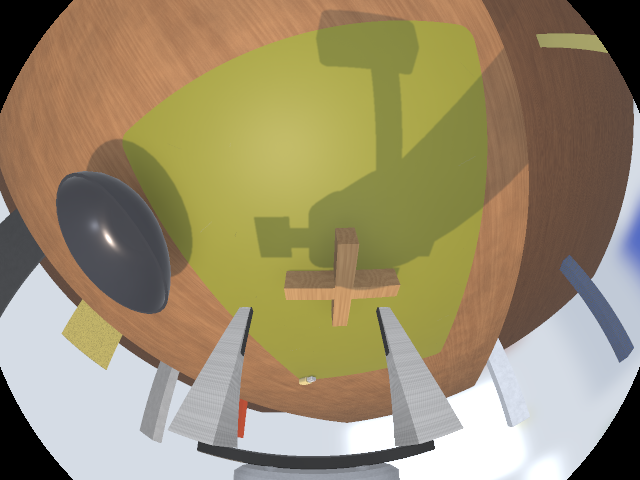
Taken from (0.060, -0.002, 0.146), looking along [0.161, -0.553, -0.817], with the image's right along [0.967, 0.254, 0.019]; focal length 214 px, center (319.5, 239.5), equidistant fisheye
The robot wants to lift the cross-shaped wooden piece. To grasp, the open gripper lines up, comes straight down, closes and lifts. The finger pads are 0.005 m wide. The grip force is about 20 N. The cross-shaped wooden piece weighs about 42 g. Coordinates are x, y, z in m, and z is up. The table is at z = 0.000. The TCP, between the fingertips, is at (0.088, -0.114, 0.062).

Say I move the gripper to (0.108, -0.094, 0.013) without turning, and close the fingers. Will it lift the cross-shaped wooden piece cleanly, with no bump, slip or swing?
Yes.
